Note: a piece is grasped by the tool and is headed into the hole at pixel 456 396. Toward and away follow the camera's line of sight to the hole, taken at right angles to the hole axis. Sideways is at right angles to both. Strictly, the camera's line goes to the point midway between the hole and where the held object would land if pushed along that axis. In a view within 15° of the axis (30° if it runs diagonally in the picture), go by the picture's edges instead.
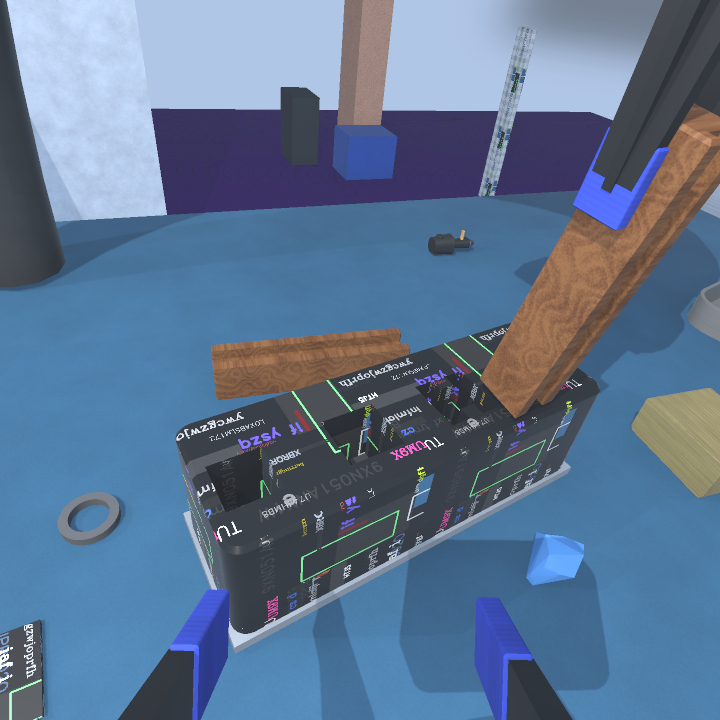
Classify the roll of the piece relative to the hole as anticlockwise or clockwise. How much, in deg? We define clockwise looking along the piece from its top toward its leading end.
Anticlockwise, 2°
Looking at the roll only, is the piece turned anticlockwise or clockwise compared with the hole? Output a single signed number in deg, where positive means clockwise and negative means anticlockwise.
-2
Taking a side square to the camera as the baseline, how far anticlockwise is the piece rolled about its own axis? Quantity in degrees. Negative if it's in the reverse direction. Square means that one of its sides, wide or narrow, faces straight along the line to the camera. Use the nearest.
-23
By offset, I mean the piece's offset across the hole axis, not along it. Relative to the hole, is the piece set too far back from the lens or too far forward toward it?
Too far back from the lens, 9.2 mm.
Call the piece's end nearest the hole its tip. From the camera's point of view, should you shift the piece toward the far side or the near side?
The near side
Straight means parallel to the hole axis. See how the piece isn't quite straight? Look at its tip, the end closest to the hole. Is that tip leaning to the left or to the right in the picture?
Left
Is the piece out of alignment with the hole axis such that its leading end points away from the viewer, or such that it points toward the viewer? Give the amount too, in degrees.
Away, 7°
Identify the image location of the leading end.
(514, 391)
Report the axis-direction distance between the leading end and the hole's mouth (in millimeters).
4.7 mm
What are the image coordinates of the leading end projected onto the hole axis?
(459, 388)
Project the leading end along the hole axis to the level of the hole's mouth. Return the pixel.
(511, 399)
